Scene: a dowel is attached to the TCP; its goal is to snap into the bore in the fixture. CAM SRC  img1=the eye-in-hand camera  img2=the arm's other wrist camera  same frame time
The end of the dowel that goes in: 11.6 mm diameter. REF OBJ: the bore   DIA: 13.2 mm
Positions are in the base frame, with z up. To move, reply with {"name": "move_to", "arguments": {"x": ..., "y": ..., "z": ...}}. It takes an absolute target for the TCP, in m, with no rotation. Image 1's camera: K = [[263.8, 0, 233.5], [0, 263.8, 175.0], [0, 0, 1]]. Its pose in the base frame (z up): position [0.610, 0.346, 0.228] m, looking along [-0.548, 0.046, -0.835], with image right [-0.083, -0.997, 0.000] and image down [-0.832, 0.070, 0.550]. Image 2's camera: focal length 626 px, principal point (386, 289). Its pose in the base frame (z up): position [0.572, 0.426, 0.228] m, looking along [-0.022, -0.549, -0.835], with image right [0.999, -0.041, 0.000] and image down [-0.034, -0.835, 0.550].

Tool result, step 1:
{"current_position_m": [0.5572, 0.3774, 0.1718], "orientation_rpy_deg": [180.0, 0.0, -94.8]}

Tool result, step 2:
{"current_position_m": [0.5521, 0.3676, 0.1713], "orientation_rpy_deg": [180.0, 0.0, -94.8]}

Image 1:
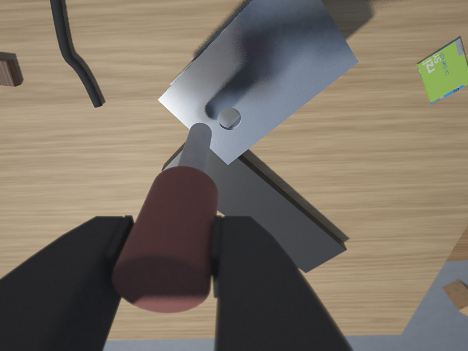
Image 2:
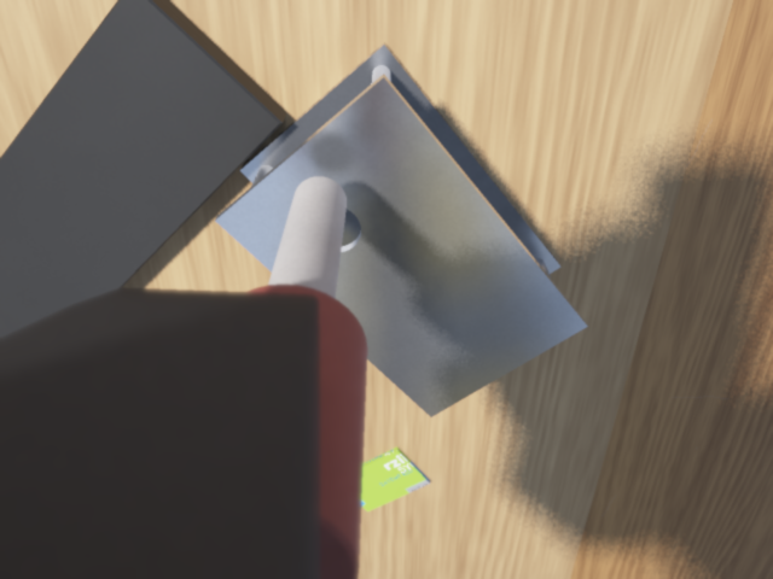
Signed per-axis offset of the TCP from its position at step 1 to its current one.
[-0.0051, -0.0098, -0.0005]
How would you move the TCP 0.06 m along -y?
{"name": "move_to", "arguments": {"x": 0.5521, "y": 0.3076, "z": 0.1713}}
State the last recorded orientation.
[180.0, 0.0, -94.8]
